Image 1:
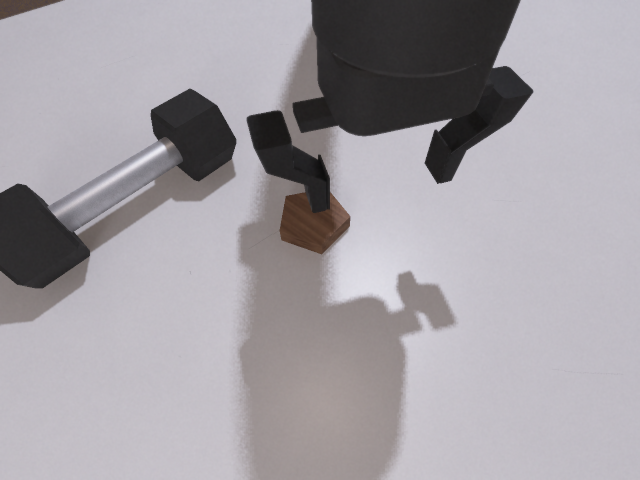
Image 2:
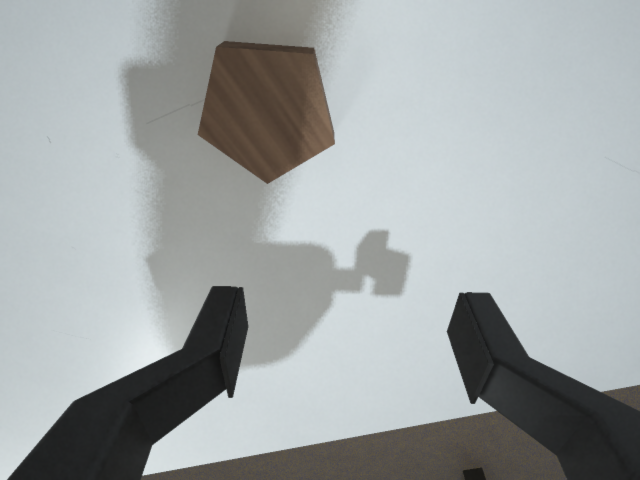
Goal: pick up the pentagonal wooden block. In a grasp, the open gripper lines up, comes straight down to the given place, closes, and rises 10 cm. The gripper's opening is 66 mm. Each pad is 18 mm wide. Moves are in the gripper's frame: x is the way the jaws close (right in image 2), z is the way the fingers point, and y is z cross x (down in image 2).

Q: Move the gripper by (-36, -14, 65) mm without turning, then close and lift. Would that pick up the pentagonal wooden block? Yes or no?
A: No
